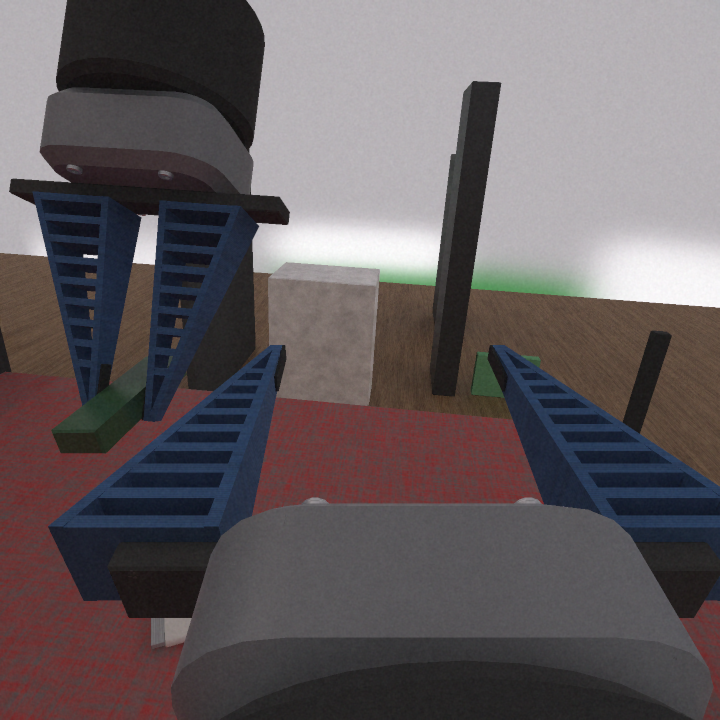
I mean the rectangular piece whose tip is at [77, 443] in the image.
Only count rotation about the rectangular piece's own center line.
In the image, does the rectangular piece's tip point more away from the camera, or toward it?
toward

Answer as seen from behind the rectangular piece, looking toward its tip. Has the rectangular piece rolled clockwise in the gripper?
yes
